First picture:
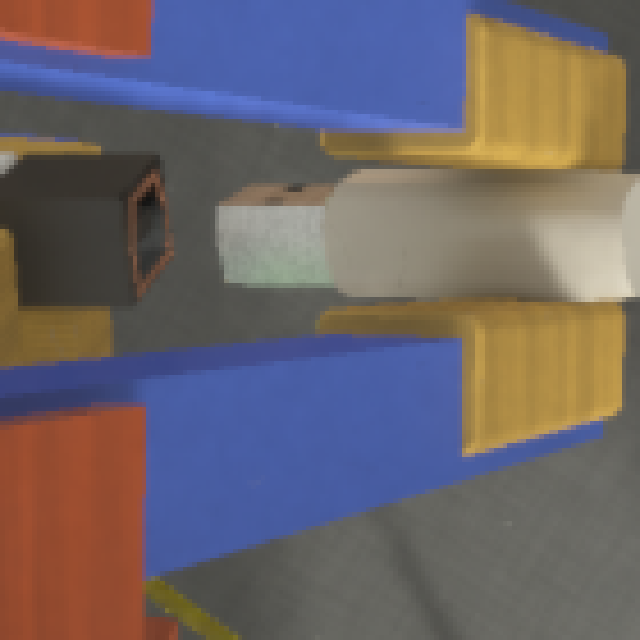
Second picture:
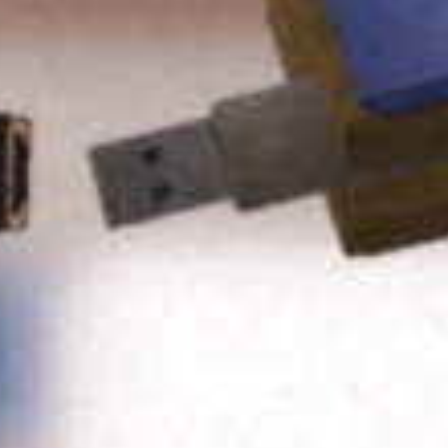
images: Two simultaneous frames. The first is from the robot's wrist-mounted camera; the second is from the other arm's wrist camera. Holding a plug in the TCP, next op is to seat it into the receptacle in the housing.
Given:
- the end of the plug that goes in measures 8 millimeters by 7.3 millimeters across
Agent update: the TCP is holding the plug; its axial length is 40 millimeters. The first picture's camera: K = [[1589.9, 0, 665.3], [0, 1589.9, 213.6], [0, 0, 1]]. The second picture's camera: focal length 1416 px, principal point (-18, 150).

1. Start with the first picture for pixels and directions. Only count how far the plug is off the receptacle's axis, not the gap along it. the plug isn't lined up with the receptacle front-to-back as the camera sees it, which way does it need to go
forward, toward the camera
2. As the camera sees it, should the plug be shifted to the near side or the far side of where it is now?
the near side
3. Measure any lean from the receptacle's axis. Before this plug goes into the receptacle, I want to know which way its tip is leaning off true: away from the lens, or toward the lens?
Away from the lens
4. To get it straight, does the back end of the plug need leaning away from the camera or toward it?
Away from the camera
